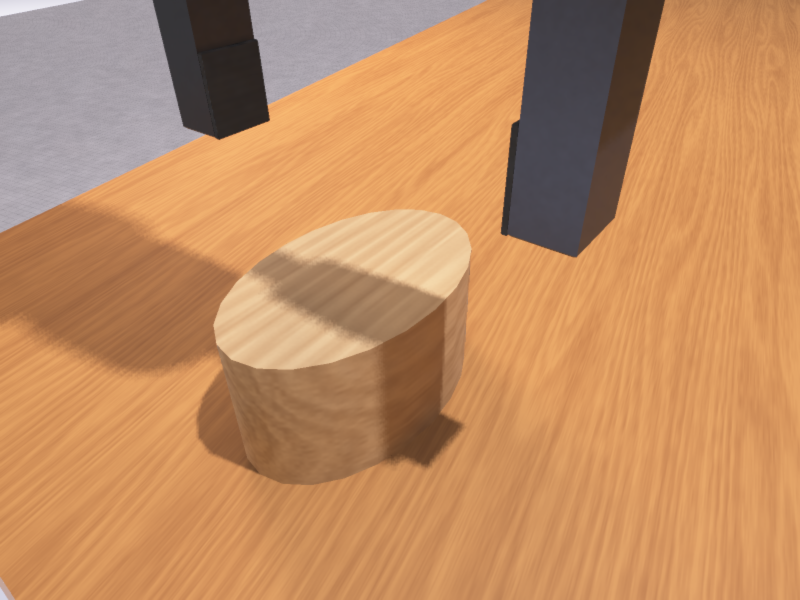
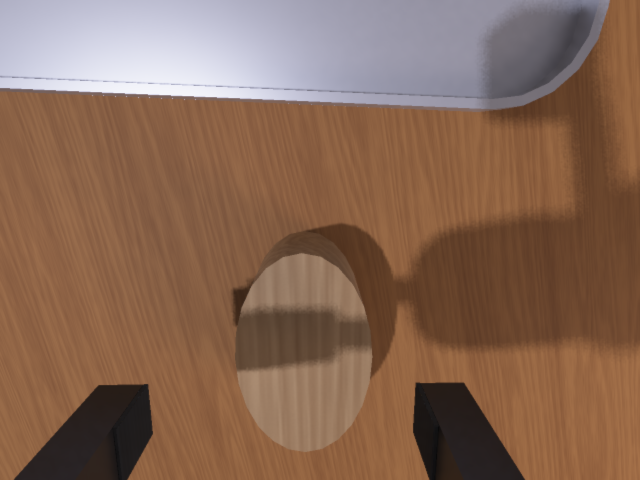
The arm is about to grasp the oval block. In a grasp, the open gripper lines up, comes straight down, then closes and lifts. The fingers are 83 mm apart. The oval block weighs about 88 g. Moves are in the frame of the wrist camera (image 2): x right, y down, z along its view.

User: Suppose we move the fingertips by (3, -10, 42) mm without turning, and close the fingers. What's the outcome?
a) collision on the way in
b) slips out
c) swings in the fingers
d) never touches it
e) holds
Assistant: e
